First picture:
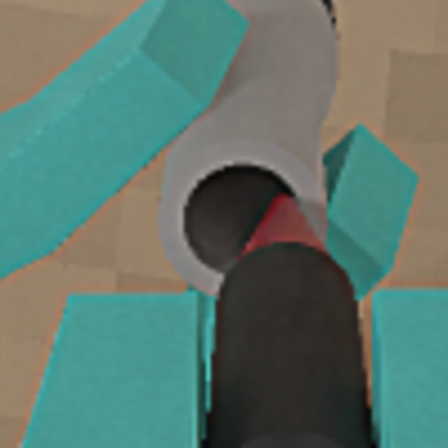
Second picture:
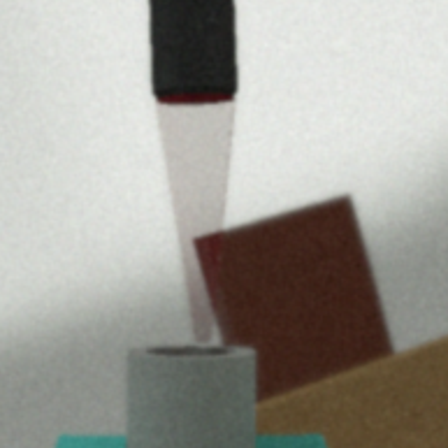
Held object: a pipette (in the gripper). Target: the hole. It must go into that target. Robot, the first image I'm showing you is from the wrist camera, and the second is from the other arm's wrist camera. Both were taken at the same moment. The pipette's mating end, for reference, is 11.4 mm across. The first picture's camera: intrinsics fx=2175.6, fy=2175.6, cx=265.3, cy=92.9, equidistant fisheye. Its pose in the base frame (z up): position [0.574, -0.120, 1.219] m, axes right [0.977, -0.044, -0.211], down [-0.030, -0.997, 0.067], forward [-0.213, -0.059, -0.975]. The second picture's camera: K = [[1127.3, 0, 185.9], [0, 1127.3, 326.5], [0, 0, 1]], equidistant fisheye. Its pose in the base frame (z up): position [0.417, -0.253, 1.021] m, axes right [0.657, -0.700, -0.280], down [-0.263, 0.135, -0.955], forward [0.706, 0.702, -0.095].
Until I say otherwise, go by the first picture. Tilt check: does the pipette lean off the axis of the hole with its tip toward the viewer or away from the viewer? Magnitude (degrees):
3° away

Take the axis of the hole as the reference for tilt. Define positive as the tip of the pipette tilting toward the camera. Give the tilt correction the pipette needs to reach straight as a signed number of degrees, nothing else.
3

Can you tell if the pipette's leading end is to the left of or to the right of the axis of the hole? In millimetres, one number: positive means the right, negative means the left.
+4

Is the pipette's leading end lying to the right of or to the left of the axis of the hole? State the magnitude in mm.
4 mm right

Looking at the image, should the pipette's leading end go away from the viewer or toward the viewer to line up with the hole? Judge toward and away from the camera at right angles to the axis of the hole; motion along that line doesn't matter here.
Away

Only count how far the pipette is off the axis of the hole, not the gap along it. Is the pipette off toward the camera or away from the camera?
toward the camera
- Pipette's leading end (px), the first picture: (284, 205)
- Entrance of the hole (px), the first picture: (242, 221)
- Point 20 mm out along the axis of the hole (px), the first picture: (240, 288)
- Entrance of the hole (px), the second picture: (190, 351)
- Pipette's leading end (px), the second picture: (203, 341)
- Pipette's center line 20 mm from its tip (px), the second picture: (198, 196)
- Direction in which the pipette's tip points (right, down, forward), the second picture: [0.03, 1.00, 0.06]
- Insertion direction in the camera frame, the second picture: [0.00, 1.00, 0.09]
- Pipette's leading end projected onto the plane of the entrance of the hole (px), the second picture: (203, 347)
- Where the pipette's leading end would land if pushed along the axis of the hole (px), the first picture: (284, 202)

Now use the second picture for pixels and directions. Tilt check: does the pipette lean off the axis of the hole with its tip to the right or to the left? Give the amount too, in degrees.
2° right
